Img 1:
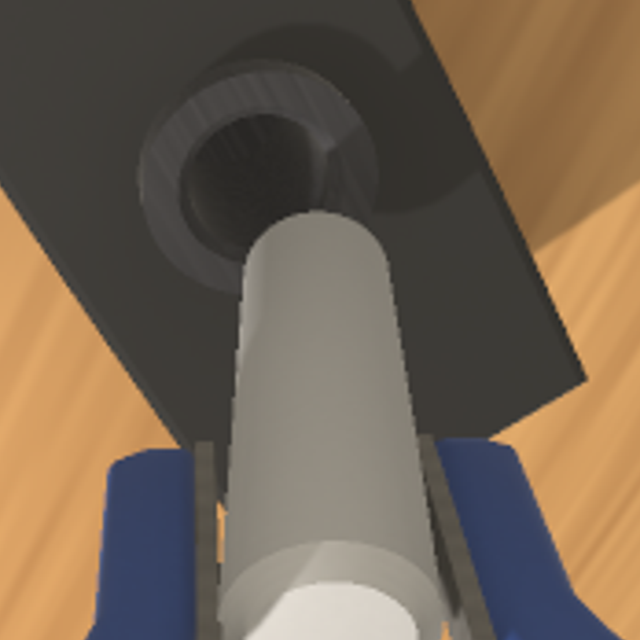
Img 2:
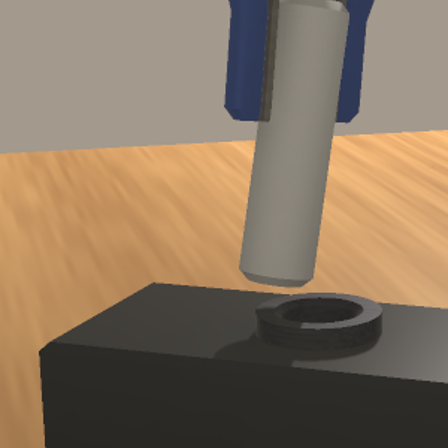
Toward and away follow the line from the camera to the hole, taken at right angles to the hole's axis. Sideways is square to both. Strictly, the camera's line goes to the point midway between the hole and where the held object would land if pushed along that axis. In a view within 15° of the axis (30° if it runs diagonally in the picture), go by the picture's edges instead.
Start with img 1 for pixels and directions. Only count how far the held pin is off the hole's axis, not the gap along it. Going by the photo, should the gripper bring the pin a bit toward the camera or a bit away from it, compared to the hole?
A bit toward the camera, 7.9 mm.

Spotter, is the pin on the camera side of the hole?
No

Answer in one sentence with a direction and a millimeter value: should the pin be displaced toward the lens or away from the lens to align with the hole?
It should be displaced 7.9 mm toward the lens.

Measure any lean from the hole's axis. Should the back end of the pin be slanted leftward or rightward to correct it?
It should be slanted rightward.

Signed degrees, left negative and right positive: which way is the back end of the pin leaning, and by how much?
-11°

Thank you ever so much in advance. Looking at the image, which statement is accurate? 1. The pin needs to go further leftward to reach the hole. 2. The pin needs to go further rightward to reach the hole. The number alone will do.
1
